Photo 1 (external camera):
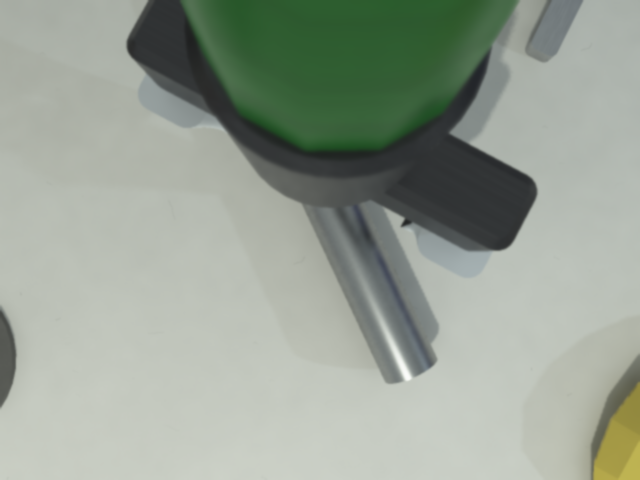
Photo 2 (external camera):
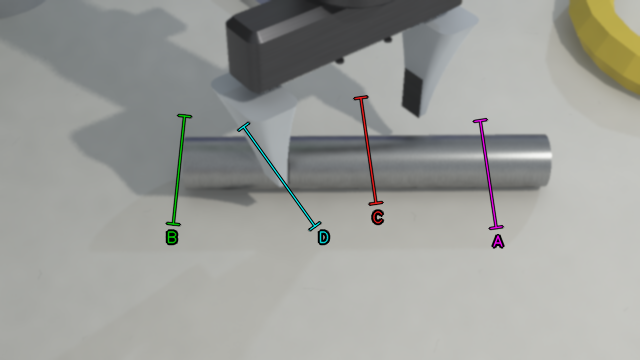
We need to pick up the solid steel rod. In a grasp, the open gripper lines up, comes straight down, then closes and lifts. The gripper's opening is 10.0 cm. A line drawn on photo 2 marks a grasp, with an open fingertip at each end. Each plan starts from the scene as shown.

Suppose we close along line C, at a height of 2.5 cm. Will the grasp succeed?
No.

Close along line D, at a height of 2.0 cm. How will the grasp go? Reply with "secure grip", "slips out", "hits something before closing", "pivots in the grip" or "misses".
slips out
